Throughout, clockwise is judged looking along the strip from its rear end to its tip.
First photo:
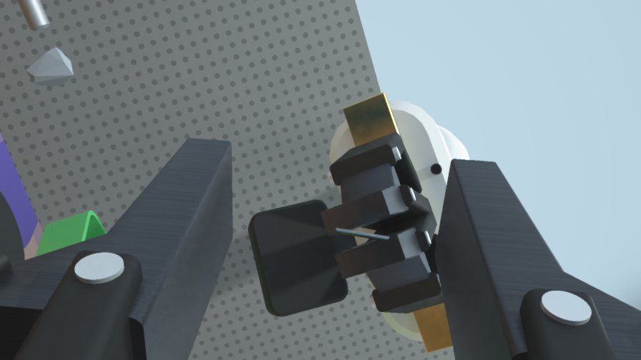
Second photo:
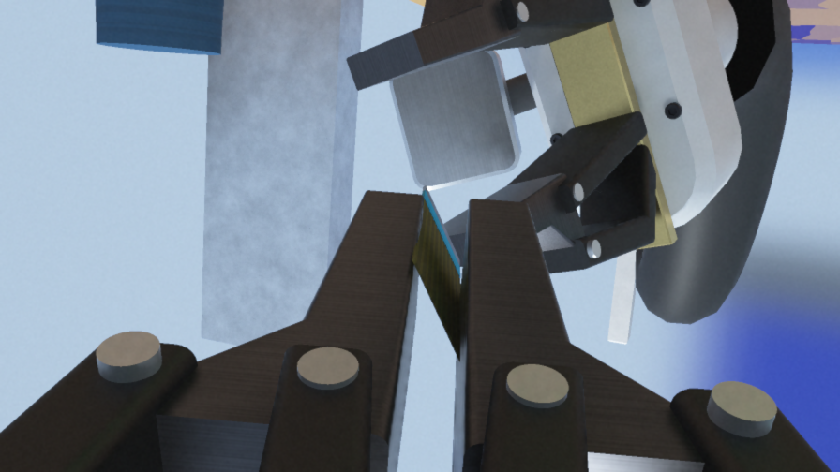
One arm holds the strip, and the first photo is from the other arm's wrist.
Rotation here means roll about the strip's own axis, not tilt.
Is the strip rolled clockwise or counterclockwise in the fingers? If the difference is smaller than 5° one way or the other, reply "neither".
Counterclockwise
